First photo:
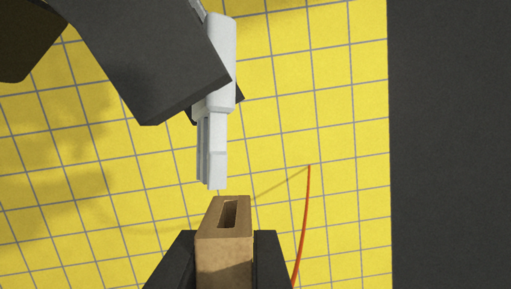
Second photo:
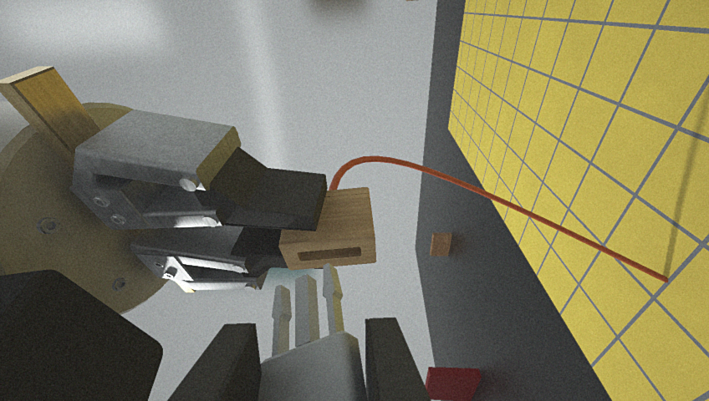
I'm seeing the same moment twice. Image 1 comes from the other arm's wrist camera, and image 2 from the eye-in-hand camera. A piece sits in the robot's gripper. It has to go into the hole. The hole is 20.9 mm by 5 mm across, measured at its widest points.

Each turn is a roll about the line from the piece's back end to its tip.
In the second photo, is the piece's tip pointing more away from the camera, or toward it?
Away
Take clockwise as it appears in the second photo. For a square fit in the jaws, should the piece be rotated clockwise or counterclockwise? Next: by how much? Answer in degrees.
28° clockwise
